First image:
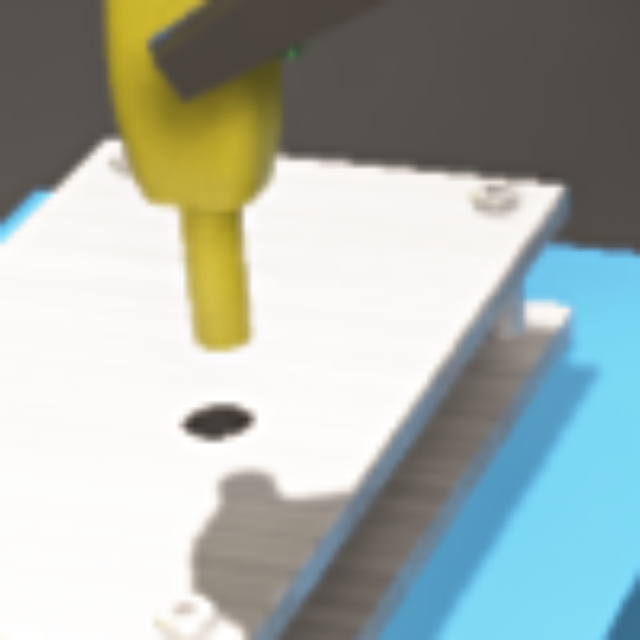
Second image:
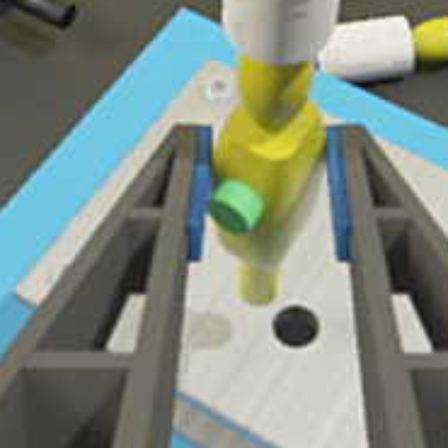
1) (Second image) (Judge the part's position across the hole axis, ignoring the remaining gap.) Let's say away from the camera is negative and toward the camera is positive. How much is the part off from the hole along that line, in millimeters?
+1 mm
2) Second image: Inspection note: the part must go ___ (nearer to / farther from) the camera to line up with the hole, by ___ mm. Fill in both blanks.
Farther from, 1 mm
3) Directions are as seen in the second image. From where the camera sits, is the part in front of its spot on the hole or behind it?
in front
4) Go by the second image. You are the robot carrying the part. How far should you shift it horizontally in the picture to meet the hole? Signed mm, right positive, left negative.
+5 mm
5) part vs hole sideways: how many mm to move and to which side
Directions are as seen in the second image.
5 mm, right
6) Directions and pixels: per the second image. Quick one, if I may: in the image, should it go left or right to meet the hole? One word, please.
right
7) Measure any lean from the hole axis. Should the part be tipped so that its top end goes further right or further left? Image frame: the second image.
left
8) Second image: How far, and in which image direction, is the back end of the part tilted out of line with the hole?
3° to the right
